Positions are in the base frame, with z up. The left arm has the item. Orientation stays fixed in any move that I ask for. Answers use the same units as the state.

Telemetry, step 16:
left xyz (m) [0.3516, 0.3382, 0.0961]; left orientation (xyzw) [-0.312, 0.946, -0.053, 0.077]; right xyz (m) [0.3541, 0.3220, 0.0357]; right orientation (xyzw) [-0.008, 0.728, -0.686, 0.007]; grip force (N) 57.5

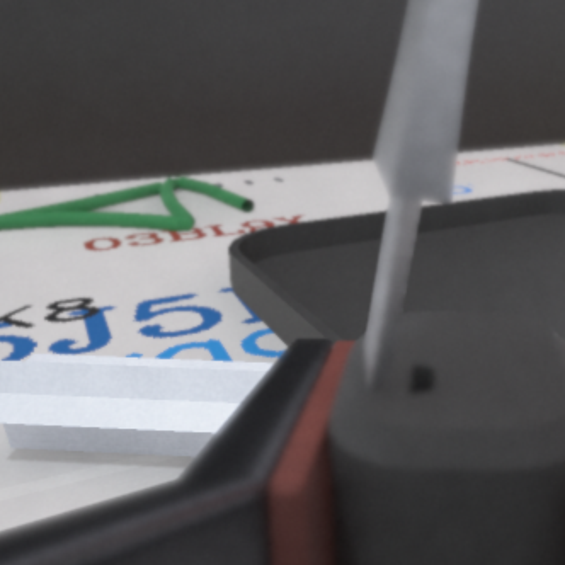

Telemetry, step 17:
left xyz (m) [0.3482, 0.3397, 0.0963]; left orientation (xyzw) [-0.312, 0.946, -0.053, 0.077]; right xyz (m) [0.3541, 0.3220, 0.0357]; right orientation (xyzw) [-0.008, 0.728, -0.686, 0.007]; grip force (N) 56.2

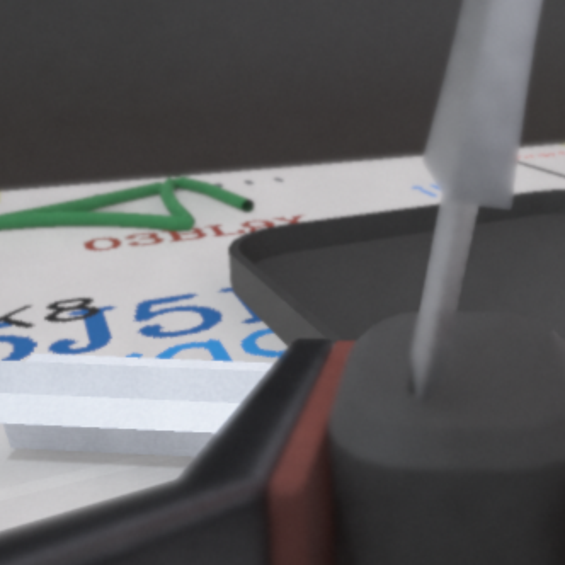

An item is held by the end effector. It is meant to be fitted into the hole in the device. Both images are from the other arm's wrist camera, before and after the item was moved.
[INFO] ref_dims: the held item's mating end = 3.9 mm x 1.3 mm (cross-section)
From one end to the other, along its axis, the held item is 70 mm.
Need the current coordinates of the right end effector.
[0.3541, 0.3220, 0.0357]
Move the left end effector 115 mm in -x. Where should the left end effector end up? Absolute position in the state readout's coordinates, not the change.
[0.2332, 0.3397, 0.0963]
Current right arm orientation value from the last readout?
[-0.008, 0.728, -0.686, 0.007]
